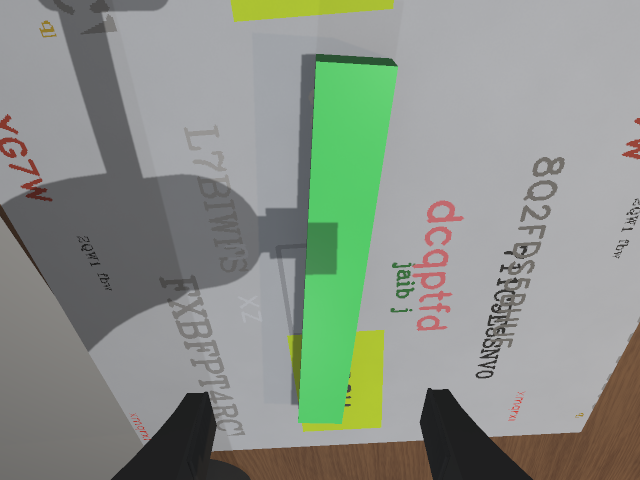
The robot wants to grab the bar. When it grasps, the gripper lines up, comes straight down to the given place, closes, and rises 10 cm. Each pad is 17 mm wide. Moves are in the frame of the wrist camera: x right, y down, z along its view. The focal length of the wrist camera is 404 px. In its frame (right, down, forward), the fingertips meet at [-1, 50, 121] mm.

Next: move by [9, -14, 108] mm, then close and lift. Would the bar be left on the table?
No.
